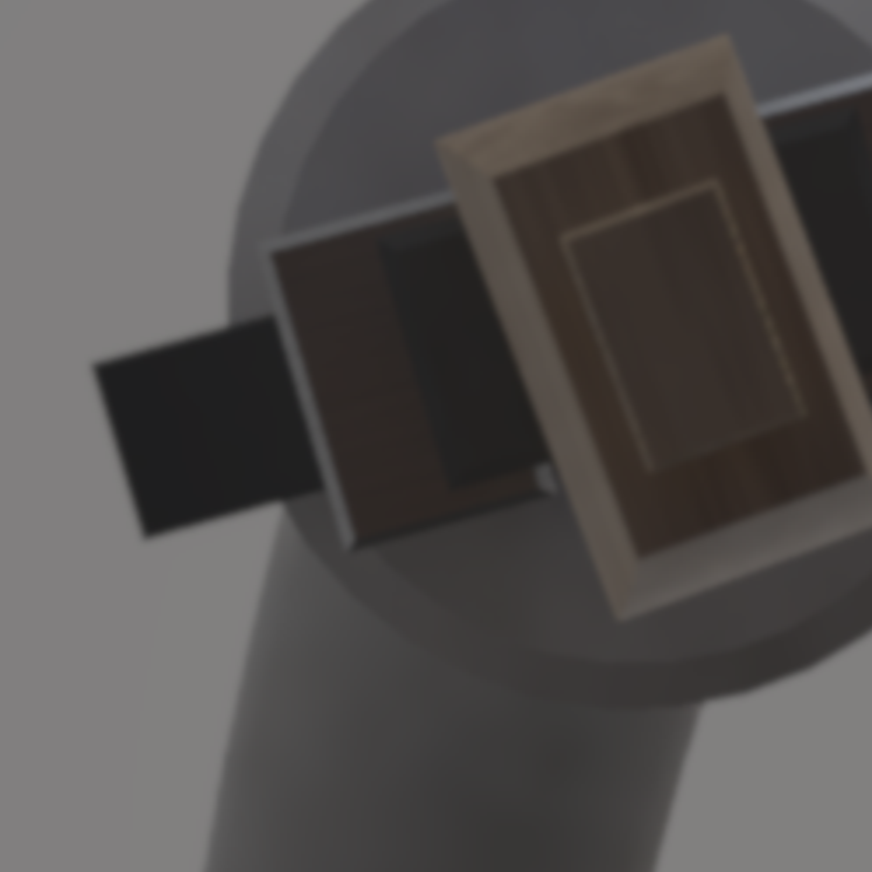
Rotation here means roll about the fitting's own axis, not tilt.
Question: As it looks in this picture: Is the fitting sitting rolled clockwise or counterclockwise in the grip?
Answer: Counterclockwise
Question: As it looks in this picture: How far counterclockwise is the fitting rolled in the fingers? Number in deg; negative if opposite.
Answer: +5
